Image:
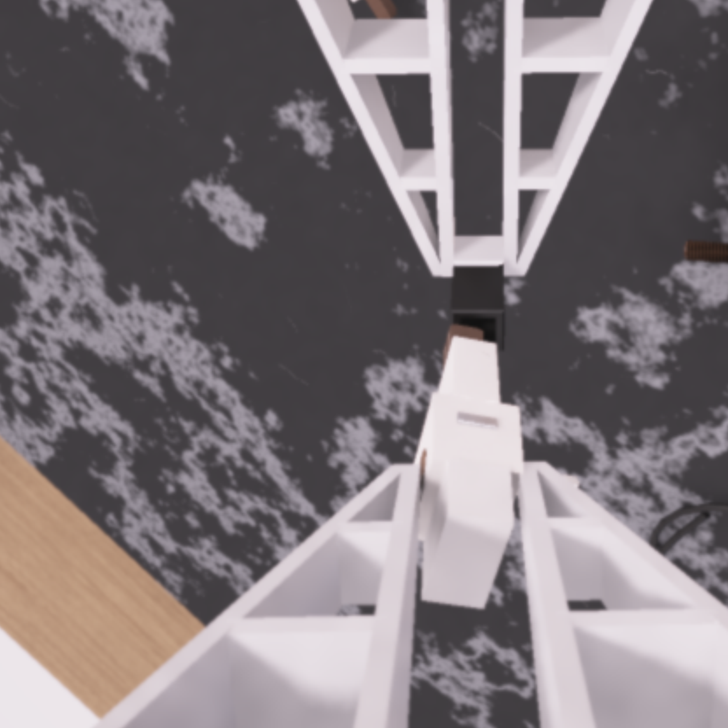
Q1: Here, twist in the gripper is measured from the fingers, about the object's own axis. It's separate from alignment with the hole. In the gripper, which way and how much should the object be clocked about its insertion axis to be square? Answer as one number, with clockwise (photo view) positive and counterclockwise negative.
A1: -13.8°
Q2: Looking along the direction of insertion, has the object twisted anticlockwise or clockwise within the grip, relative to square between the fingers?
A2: clockwise
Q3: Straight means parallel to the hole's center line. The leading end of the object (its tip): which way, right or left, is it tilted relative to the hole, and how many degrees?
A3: Left, 1.8°
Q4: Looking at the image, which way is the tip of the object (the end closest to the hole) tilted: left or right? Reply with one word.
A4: left
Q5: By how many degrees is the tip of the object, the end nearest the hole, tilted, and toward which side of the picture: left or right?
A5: 1.8° to the left
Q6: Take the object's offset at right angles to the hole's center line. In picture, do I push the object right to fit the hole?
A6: Yes
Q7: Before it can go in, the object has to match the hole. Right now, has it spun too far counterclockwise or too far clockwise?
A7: clockwise
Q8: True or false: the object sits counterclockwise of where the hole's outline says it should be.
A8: False.
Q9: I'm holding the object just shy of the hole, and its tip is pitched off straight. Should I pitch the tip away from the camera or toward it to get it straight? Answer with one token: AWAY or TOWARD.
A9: TOWARD
